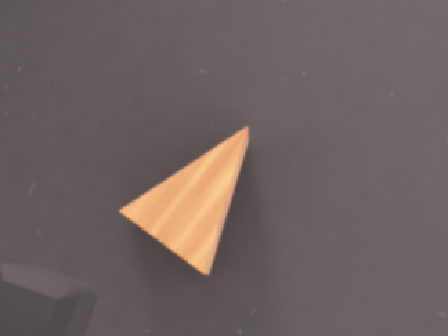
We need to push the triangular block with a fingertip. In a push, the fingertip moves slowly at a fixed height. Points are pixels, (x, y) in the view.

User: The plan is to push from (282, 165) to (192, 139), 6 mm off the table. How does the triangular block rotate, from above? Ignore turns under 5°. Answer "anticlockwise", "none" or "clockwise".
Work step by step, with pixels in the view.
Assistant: In the view, it goes mostly left.
The center of mass is at (193, 207).
The push's line passes above the center of mass.
Pushing left, above the center of mass, turns it counterclockwise.
Answer: anticlockwise
